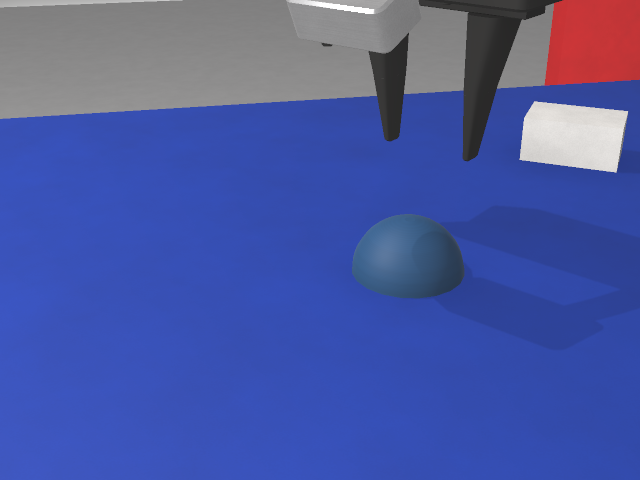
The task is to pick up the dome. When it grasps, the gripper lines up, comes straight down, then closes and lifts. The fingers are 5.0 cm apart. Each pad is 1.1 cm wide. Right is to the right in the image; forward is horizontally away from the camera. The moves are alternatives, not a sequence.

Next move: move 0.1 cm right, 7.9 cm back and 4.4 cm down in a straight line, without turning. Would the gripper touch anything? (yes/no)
yes

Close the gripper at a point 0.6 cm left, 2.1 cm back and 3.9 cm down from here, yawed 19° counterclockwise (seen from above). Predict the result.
It slips out as the fingers close.

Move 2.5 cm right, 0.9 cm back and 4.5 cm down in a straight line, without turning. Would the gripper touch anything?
No

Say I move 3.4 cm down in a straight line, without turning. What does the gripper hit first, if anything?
Nothing
